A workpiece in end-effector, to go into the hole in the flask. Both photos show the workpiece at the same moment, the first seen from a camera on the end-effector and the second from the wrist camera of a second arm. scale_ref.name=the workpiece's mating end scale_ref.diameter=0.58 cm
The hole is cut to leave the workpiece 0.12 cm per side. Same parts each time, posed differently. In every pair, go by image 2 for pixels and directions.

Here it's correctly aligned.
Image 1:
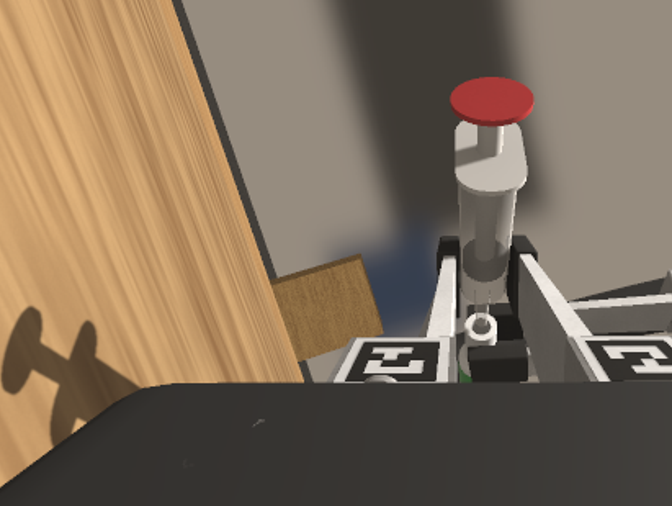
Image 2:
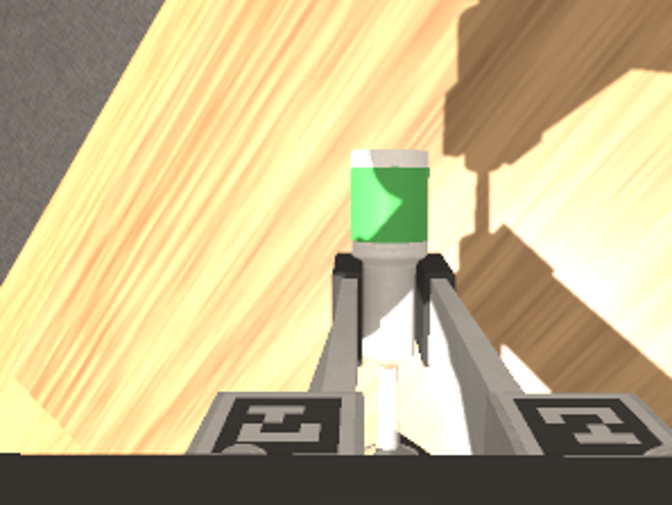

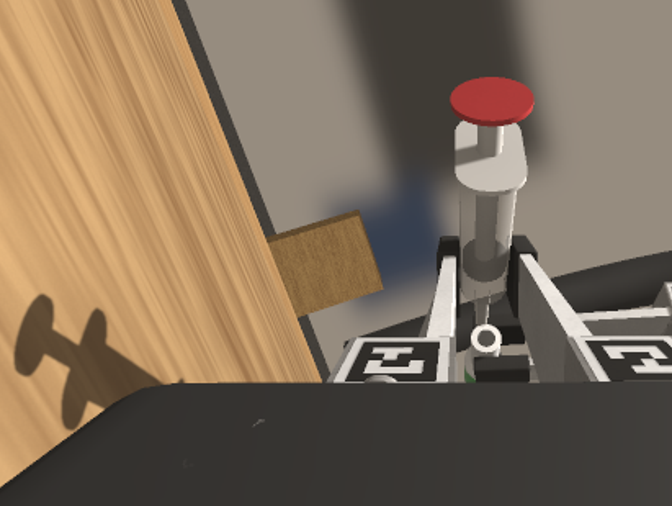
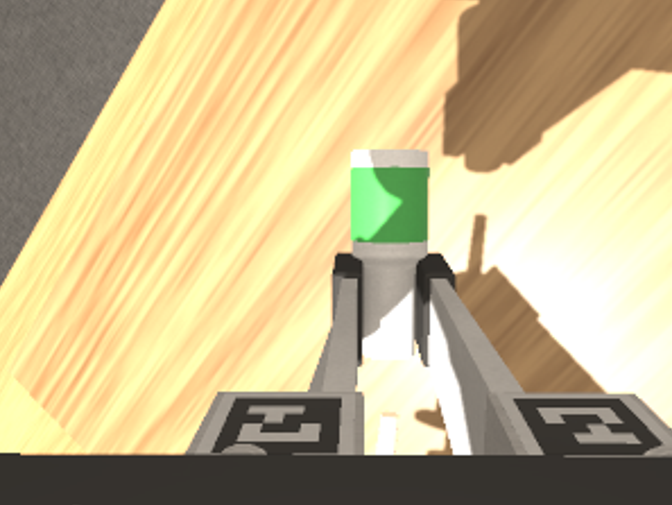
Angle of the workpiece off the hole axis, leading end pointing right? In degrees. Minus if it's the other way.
6
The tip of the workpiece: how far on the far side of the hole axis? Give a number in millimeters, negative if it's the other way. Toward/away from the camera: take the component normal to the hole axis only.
3

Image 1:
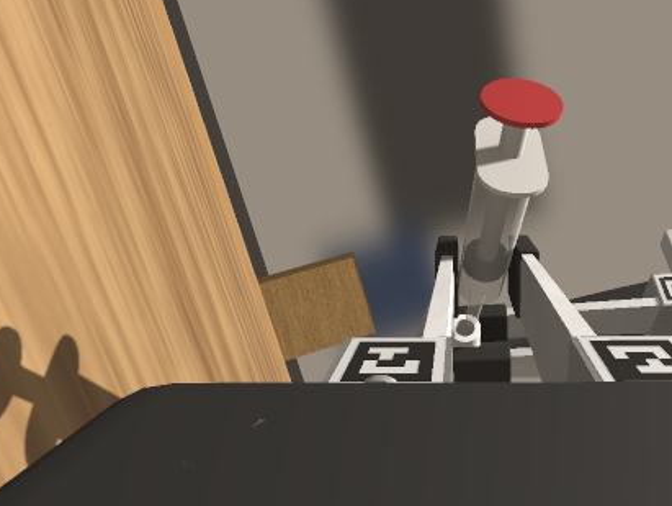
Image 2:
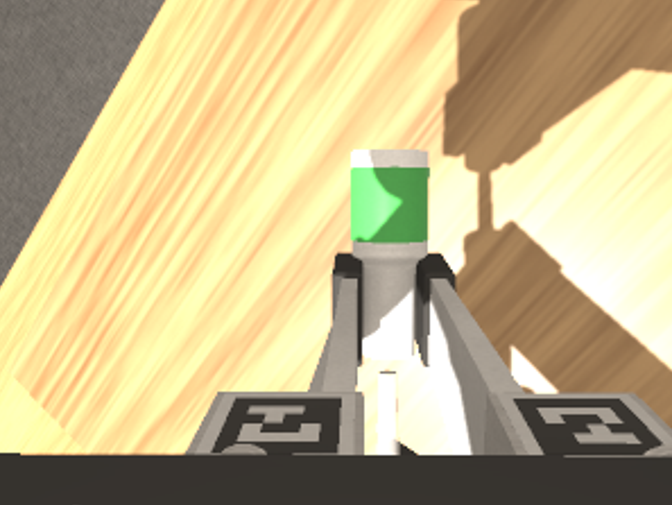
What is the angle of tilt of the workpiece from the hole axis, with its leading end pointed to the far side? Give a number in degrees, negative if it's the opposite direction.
5
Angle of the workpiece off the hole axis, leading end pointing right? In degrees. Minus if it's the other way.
-1
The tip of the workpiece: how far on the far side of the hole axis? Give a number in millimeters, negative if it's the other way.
-3

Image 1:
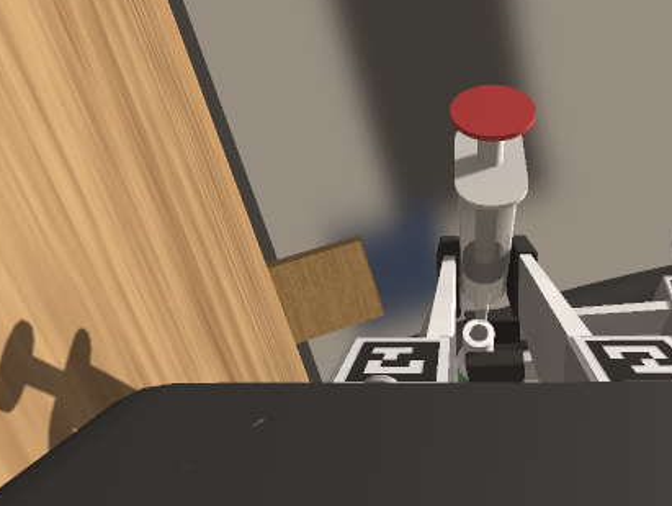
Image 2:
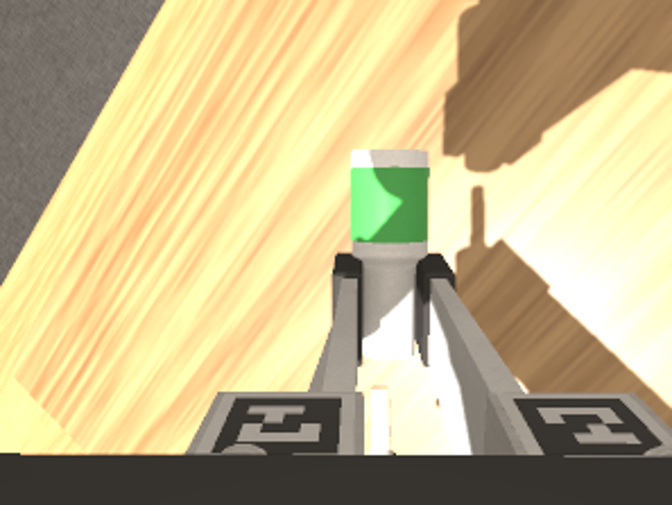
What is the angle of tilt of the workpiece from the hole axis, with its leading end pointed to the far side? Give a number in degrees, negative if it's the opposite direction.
0
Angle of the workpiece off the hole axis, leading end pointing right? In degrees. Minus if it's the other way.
-1
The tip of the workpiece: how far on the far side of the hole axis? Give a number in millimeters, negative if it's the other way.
-1

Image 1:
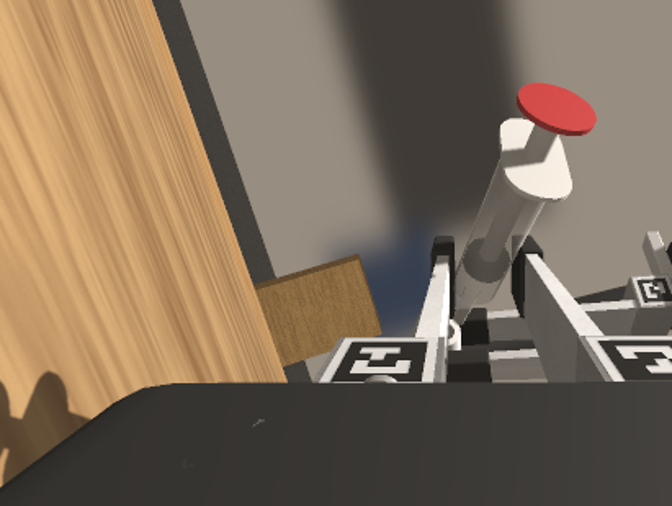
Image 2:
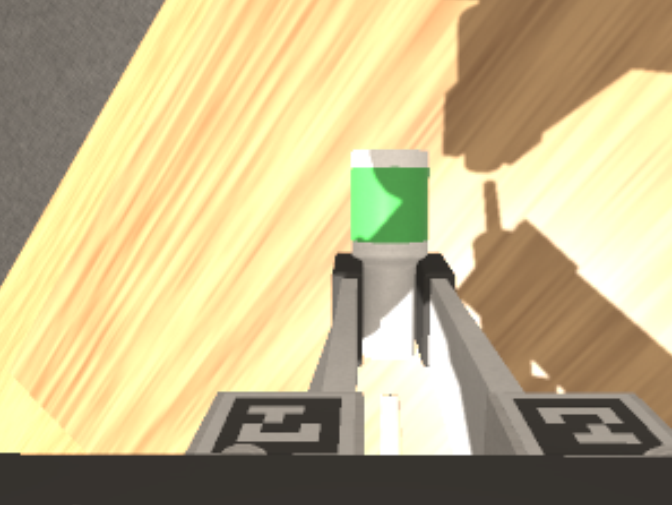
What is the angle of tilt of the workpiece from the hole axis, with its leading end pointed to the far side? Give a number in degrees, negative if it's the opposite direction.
15
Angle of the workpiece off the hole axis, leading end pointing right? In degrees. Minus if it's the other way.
-1
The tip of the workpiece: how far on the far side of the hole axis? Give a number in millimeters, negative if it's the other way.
-6
